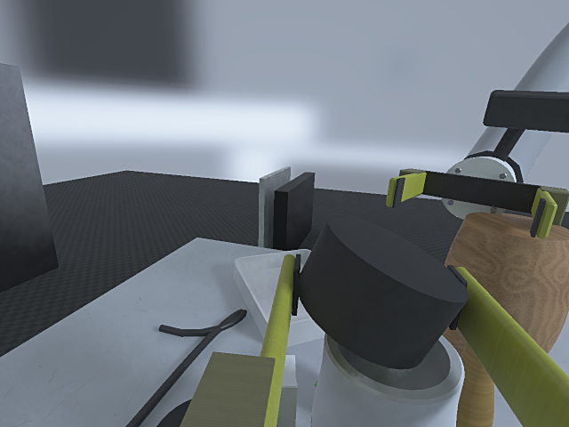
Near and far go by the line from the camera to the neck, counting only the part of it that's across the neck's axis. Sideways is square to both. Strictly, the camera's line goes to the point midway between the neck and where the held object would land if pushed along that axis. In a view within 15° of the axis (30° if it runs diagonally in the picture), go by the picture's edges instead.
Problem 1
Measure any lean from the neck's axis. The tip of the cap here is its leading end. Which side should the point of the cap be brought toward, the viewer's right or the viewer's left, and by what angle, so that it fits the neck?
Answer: The viewer's right, 21°
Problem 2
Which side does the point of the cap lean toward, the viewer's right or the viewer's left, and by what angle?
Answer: The viewer's left, 21°
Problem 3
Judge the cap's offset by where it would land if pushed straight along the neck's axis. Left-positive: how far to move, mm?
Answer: -13.8 mm
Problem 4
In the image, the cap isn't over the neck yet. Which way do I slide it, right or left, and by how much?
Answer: Right, 13.8 mm
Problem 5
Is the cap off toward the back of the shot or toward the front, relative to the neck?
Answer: Toward the back
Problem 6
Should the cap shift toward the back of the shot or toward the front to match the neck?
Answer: Toward the front
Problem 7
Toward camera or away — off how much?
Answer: 2.7 mm away from the camera.
